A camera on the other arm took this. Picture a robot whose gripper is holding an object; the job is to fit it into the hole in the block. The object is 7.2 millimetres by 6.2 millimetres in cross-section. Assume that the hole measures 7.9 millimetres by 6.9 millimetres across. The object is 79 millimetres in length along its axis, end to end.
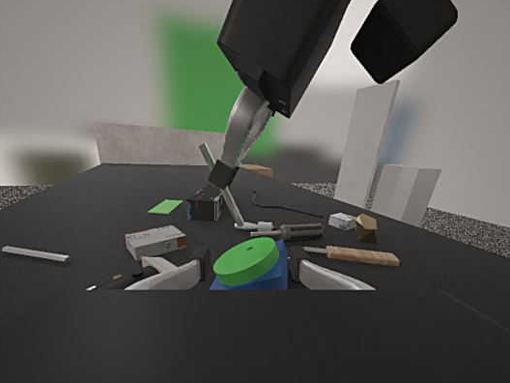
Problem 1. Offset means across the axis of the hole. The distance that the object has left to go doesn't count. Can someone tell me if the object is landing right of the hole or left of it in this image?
It's landing right of it.
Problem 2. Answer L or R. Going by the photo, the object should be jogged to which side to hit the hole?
L
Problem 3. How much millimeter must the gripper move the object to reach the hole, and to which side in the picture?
1.6 mm to the left
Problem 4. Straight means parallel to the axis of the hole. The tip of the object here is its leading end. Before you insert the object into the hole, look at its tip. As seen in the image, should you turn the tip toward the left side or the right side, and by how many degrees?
The left side, 2 degrees
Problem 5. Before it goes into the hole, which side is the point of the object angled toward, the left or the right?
It's angled toward the right.
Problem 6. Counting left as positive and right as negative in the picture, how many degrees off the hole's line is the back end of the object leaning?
2°
